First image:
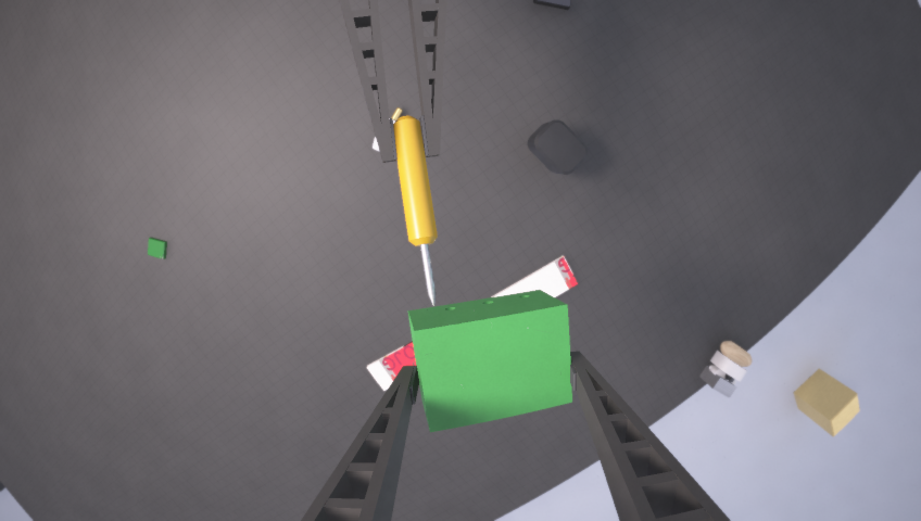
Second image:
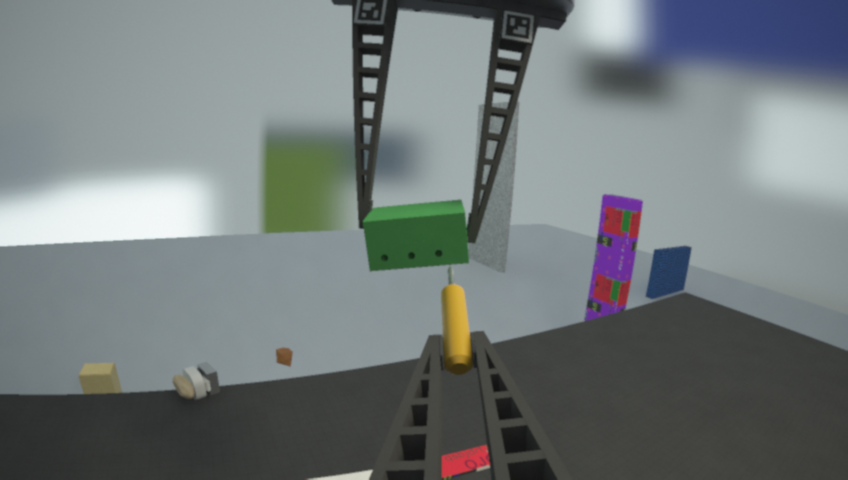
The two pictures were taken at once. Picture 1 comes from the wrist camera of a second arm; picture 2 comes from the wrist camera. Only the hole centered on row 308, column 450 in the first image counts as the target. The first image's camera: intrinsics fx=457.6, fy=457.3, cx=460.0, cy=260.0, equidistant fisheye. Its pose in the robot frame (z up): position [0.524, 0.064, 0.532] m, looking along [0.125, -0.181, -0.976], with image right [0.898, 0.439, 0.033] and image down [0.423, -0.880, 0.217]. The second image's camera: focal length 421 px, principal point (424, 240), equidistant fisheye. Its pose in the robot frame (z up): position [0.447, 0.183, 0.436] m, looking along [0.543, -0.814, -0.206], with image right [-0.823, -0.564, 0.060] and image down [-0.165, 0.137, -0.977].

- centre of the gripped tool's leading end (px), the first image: (433, 305)
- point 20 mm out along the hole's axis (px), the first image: (442, 248)
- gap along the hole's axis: 0.2 mm
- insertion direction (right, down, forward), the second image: [0.03, -0.27, 0.96]
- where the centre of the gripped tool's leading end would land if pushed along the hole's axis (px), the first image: (434, 306)
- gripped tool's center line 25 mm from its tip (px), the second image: (452, 296)
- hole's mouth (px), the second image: (438, 253)
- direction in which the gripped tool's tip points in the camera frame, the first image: [0.16, 0.99, -0.06]
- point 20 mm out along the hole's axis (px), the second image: (438, 267)
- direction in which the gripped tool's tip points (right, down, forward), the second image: [0.01, -0.47, 0.88]
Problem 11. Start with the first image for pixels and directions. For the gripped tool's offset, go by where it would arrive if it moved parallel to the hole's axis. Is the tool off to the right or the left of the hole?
It's off to the left.
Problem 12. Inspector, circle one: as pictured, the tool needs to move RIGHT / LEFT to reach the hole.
Right
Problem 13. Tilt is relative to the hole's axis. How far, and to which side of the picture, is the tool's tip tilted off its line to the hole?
2° to the right
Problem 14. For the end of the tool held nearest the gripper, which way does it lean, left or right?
left
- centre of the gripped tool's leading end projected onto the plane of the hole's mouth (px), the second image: (450, 265)
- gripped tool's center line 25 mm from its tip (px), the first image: (422, 233)
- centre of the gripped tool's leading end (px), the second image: (450, 265)
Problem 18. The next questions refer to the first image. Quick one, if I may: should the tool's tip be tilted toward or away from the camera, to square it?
Away
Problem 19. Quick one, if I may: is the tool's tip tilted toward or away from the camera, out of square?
Toward
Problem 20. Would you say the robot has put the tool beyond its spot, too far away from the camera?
Yes
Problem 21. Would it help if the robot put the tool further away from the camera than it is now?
No
